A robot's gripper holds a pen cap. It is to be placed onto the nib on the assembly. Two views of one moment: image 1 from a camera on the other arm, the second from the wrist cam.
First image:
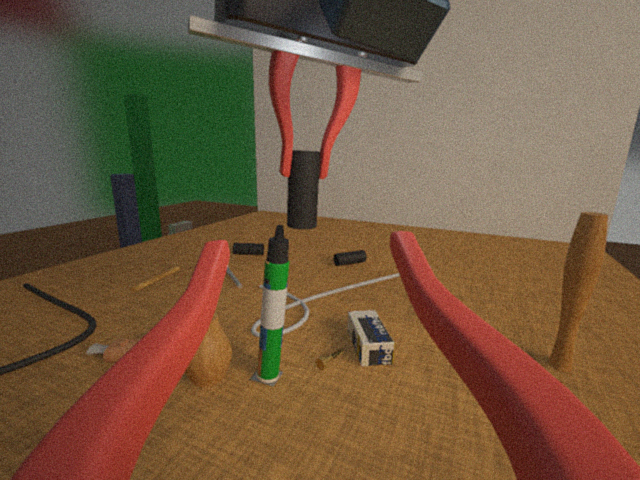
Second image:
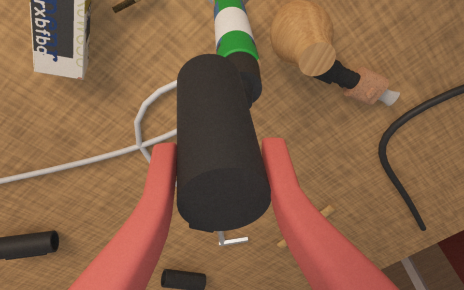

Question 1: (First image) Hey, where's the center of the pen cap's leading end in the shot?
(301, 226)
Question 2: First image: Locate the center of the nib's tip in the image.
(280, 225)
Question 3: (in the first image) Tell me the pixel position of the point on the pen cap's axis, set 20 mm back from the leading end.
(302, 194)
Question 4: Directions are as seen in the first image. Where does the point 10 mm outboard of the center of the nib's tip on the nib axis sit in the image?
(281, 210)
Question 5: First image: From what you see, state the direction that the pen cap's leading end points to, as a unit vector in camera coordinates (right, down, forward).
[-0.05, 0.96, 0.28]
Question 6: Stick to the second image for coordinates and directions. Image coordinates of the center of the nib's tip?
(245, 104)
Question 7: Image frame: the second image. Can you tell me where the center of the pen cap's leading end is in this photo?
(209, 82)
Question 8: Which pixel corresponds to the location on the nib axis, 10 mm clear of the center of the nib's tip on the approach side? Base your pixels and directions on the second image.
(248, 122)
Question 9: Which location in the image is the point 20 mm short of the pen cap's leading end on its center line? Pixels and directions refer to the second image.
(214, 123)
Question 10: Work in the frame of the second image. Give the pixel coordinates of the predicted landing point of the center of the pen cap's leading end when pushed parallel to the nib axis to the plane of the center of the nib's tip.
(209, 79)
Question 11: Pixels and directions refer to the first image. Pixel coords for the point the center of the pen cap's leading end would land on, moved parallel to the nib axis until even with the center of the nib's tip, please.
(301, 229)
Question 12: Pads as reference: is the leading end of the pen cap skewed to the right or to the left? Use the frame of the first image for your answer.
Right
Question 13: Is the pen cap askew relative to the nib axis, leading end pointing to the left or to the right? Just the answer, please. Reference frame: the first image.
Right
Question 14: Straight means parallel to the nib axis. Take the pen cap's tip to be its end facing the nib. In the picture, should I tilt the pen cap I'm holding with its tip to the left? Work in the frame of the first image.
Yes
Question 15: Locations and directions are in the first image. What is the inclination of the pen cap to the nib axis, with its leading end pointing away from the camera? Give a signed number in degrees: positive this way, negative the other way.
-1
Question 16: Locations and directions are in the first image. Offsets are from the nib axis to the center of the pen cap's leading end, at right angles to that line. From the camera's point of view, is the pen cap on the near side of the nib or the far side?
The near side.
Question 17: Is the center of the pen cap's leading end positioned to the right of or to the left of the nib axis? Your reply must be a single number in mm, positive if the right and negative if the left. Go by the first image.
14
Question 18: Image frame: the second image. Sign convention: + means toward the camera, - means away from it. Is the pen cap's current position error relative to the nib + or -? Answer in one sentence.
The error is +.
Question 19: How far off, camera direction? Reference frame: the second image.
10 mm too close to the camera.
